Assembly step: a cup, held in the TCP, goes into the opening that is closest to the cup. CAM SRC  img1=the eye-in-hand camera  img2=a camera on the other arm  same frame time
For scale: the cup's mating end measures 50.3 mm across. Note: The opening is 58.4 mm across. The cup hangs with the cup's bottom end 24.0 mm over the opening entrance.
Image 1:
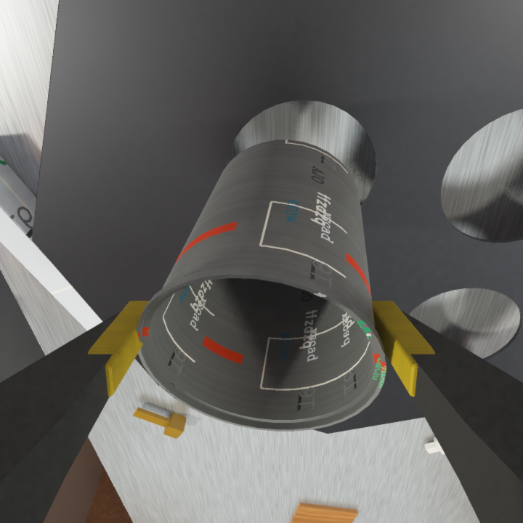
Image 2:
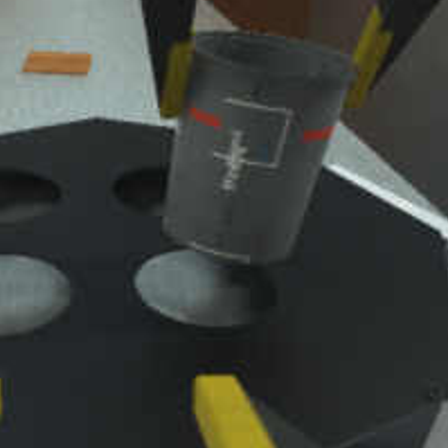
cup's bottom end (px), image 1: (286, 206)
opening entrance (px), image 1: (300, 175)
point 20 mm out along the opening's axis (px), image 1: (302, 201)
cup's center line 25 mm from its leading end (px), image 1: (278, 252)
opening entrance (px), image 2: (206, 282)
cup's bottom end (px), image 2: (227, 231)
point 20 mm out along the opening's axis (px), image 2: (212, 240)
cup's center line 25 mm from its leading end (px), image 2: (242, 170)
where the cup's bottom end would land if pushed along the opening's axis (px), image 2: (219, 282)
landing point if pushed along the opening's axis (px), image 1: (286, 174)
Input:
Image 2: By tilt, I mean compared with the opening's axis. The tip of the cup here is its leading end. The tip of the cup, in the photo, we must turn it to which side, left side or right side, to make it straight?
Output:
right
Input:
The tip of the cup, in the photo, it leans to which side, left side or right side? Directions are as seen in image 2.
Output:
left
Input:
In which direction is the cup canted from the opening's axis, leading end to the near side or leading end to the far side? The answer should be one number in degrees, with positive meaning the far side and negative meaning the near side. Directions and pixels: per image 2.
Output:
-4
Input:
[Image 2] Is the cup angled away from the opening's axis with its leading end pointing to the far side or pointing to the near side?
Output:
near side
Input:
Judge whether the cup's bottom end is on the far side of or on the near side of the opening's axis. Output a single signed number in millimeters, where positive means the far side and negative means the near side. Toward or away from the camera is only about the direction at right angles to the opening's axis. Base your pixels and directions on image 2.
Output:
+1.6
